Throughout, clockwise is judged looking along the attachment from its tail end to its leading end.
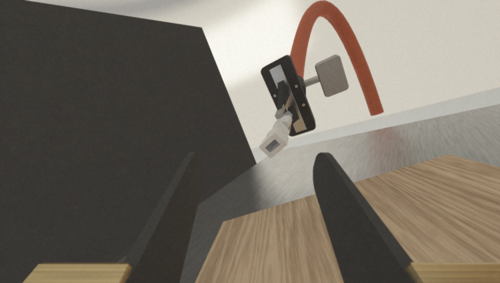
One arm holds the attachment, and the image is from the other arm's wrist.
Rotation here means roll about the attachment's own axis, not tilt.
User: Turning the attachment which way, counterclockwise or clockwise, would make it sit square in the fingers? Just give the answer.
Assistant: counterclockwise
